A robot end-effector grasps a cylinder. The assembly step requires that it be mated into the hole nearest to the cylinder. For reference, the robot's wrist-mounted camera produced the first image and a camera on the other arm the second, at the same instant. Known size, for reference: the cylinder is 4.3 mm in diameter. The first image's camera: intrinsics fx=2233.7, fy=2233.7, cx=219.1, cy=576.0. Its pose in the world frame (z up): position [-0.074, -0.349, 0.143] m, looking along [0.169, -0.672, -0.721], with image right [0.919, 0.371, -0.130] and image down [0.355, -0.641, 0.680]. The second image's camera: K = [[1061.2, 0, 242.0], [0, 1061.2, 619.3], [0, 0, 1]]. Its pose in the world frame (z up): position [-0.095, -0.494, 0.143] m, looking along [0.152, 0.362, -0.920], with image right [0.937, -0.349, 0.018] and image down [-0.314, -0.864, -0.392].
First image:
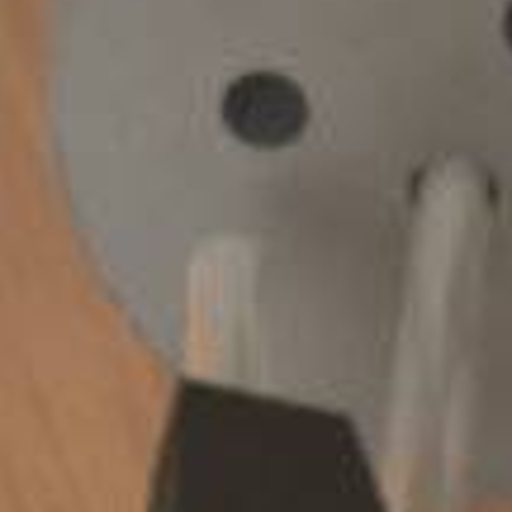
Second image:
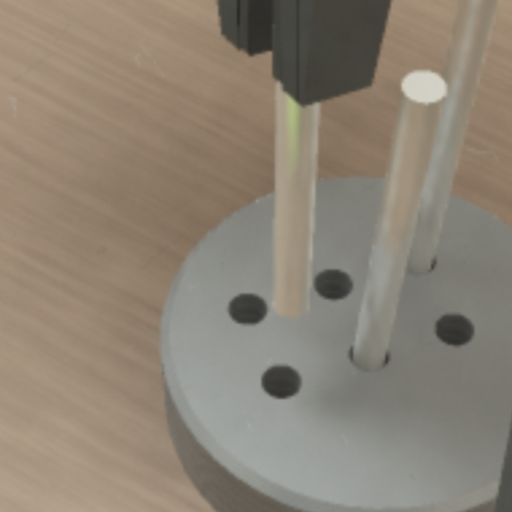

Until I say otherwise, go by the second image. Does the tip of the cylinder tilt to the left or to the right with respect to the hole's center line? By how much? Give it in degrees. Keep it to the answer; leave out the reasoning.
3° right

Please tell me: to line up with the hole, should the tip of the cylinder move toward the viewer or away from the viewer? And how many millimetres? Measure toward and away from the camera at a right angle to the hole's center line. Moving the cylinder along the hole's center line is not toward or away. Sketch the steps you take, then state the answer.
The second image: tip at (291, 305), hole at (281, 381)
The first image: tip at (229, 271), hole at (264, 110)
Let g be the gap along the axis, d the offset away from the second image's camera, and s the offset to the right in the second image
s ≈ 0.4 mm
In the second image it looks 8.6 mm out along the axis: 0.59 g + 0.81 d = 8.6
In the first image it looks 8.8 mm out along the axis: 0.53 g - 0.67 d + 0.52 s = 8.8
Solving: g = 15.4 mm, d = -0.6 mm
Final answer: 0.6 mm away

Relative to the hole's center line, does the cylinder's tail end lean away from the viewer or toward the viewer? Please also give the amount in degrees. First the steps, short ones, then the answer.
If it were straight, the cylinder would be seen about 40° from end-on
It's seen about 52° from end-on
Its tail end leans 52 - 40 = 12° away from the viewer, so its tip points toward the viewer
Final answer: 12° away
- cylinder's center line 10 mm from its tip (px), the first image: (230, 356)
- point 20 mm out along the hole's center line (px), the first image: (220, 312)
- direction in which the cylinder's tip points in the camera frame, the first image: [0.00, -0.54, 0.84]
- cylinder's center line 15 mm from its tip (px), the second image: (295, 186)
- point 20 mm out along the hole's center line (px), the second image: (290, 274)
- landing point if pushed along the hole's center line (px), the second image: (284, 385)
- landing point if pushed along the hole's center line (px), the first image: (262, 120)
